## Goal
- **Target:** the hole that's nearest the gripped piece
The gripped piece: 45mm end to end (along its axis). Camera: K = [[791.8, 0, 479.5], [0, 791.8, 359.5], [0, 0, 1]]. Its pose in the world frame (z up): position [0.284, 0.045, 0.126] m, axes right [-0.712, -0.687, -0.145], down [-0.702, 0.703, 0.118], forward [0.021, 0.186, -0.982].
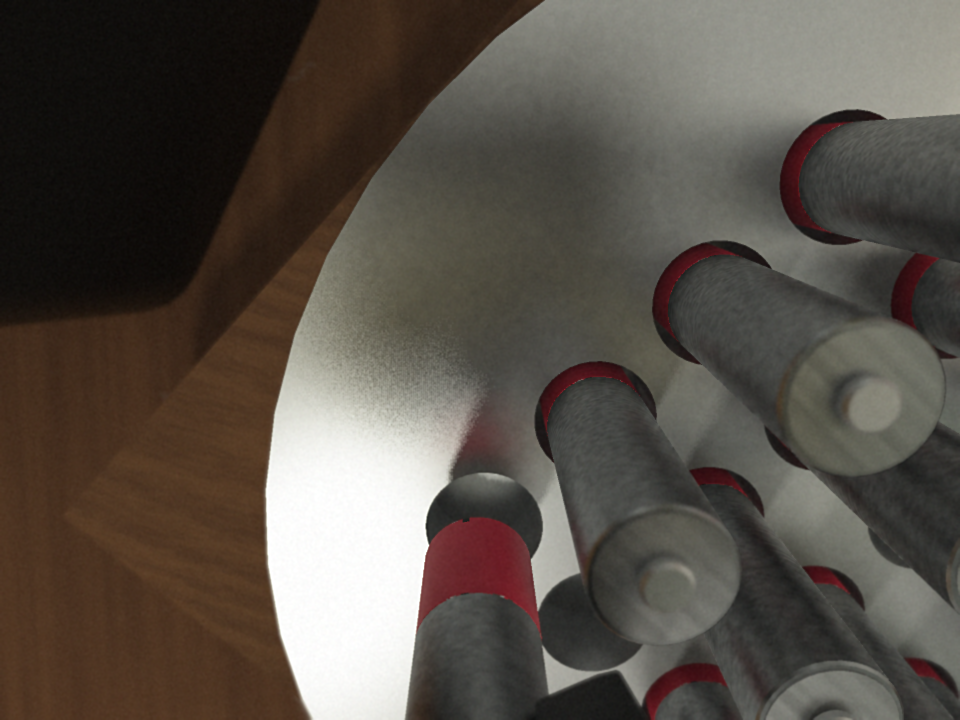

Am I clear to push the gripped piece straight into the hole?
Yes. It's lined up and straight, so slide it straight in.

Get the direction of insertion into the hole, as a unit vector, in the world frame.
[0.20, 0.00, -0.98]

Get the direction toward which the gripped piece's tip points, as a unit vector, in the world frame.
[0.20, 0.00, -0.98]
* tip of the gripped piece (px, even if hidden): (477, 564)
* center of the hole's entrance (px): (484, 527)
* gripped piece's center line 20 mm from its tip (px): (478, 700)
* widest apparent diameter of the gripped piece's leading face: 102 px
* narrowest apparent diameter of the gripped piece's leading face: 92 px
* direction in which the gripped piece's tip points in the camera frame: [-0.01, -0.26, 0.97]
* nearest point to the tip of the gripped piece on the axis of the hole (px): (484, 567)
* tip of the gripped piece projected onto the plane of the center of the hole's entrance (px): (477, 525)
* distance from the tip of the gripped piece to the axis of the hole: 0.8 mm
